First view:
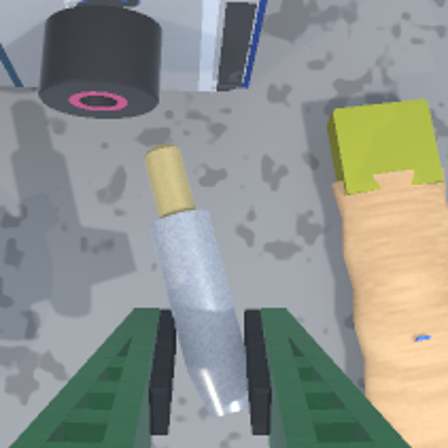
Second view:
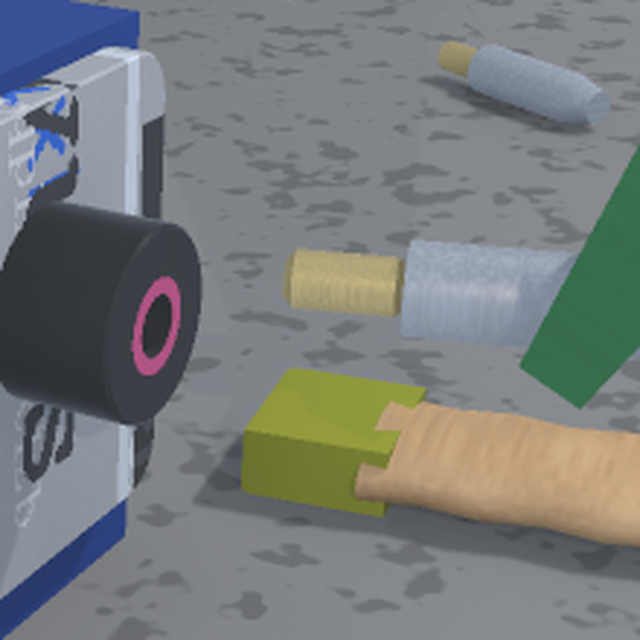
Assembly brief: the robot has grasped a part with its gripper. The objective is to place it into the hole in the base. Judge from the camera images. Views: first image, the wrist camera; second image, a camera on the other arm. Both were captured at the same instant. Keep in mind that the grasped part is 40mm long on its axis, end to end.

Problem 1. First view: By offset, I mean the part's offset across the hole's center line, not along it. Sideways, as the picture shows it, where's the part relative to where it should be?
Too far right
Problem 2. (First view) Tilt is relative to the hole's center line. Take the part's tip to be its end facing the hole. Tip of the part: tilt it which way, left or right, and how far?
16° to the right
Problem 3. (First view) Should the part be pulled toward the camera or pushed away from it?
pushed
